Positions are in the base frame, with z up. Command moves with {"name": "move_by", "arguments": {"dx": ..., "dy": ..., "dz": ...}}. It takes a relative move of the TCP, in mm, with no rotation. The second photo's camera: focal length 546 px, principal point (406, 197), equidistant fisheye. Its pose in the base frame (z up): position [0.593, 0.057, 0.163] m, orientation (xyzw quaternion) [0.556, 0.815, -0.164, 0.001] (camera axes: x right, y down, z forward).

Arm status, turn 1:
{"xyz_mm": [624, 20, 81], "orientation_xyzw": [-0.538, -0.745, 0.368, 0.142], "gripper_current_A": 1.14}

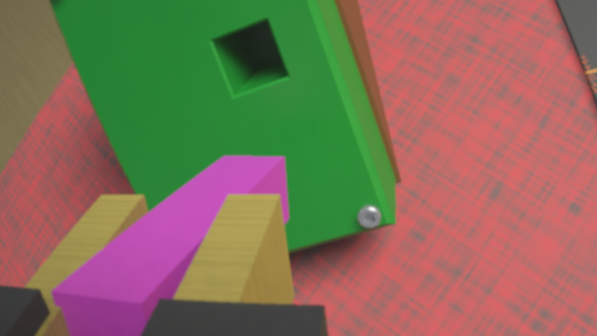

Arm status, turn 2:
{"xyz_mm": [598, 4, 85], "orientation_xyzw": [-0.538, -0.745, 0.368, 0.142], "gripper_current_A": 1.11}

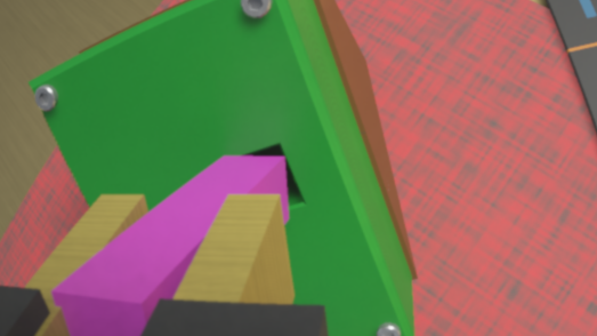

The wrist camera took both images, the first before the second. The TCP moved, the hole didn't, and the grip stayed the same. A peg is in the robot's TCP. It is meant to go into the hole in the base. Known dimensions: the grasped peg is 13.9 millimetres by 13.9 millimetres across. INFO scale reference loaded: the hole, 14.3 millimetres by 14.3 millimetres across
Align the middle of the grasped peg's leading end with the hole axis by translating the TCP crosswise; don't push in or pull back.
{"name": "move_by", "arguments": {"dx": 0, "dy": 1, "dz": 0}}

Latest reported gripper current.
1.11 A

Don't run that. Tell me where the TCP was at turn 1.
[624, 20, 81]
